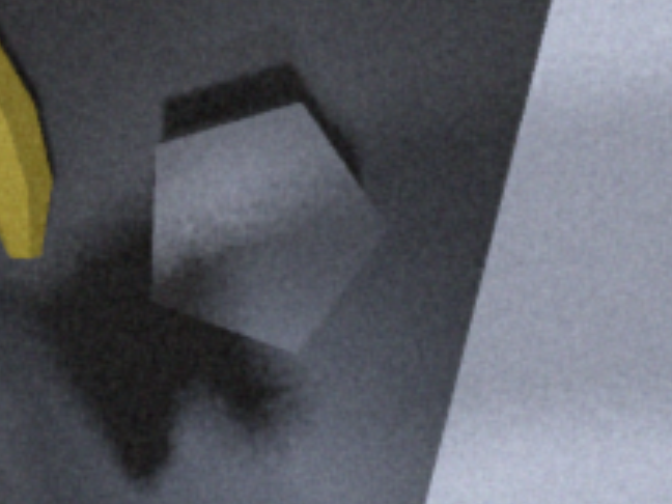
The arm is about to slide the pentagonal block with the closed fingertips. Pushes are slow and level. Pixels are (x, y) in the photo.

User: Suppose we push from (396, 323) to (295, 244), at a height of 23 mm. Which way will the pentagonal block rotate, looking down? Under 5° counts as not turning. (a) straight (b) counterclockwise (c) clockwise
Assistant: a
